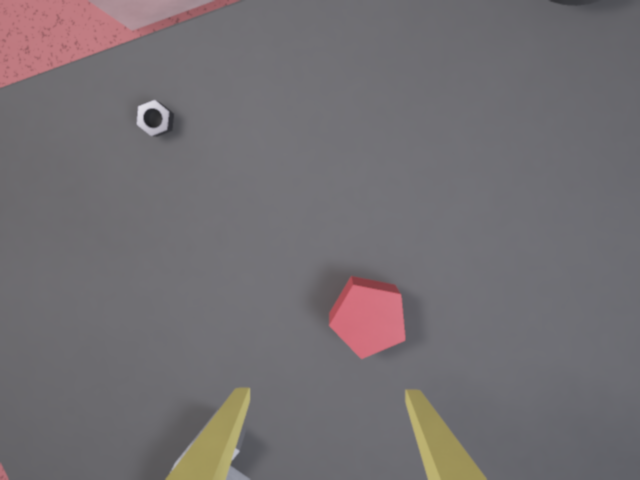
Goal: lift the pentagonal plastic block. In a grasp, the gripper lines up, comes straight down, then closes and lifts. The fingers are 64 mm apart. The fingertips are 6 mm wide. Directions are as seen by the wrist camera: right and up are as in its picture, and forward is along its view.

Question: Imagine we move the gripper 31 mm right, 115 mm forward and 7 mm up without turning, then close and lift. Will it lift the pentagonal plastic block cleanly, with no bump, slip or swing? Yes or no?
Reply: Yes

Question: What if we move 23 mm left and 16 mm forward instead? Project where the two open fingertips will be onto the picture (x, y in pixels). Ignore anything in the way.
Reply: (203, 380) and (346, 382)

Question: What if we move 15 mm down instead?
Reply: (249, 429) and (405, 431)
